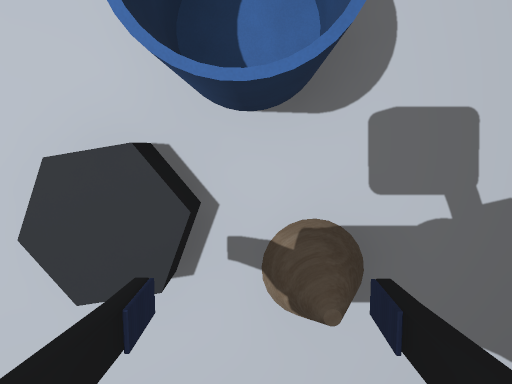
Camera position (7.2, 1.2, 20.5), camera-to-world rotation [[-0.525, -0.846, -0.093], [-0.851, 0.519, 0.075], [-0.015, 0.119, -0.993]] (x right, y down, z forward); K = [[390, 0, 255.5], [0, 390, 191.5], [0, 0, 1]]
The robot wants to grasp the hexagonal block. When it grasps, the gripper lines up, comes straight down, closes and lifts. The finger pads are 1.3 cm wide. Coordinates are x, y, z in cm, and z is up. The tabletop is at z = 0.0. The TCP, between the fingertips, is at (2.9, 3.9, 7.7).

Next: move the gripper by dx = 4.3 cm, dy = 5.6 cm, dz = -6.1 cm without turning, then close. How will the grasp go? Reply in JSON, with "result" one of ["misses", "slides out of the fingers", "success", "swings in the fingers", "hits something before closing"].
{"result": "hits something before closing"}

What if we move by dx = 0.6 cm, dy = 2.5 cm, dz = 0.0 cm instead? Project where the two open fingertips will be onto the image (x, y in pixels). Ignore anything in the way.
(84, 317) and (296, 318)

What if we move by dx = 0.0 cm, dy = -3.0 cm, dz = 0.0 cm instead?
(229, 250) and (448, 251)
